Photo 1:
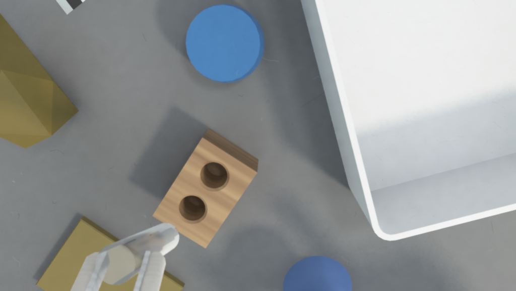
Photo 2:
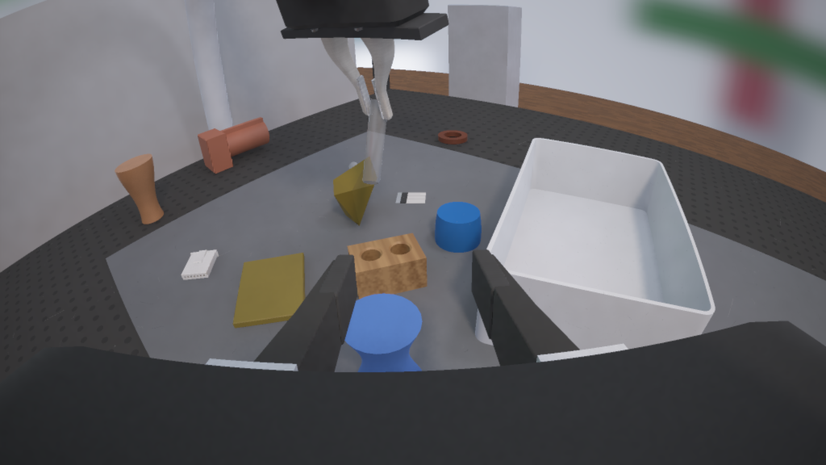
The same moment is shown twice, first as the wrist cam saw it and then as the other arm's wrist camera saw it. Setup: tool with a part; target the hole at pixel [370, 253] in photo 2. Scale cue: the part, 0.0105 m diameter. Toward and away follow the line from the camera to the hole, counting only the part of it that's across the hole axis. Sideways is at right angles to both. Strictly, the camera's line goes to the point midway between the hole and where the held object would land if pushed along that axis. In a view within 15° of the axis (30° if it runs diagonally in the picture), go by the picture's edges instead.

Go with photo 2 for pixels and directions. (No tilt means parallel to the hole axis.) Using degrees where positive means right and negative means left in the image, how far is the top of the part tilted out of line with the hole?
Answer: 11°

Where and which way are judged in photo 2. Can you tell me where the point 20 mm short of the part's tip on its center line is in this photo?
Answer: (374, 149)

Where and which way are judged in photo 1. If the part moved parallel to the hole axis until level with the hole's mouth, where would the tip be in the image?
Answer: (189, 193)

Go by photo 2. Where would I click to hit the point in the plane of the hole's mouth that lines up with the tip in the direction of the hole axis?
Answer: (377, 247)

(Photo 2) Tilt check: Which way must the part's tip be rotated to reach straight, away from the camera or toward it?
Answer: The tip must be rotated 12° away from the camera.

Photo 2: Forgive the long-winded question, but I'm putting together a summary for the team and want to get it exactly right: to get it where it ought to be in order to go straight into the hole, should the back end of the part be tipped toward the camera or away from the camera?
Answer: Toward

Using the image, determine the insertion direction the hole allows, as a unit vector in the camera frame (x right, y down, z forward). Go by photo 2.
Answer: [0.04, 0.83, 0.55]

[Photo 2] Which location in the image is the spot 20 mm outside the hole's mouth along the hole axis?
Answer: (367, 228)

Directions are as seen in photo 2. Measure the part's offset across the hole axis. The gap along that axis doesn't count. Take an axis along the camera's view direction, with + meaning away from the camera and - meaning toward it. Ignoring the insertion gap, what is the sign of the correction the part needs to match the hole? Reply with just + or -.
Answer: -

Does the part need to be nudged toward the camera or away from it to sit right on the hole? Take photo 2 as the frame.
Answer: Toward it

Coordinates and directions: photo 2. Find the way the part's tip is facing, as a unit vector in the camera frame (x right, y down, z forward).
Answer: [-0.12, 0.93, 0.34]

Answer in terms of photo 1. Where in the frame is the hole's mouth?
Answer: (191, 209)

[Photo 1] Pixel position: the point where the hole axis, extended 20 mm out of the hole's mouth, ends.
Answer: (183, 225)

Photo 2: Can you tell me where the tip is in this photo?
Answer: (371, 182)

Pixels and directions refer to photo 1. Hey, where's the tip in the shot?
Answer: (165, 236)

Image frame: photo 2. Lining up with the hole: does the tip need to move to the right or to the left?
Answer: Left

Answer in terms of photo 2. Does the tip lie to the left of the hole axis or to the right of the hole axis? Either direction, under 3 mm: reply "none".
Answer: Right

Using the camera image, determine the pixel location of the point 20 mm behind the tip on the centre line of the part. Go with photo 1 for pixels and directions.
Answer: (149, 245)

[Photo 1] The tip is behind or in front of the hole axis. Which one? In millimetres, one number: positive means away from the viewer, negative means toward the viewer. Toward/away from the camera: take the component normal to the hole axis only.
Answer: -6
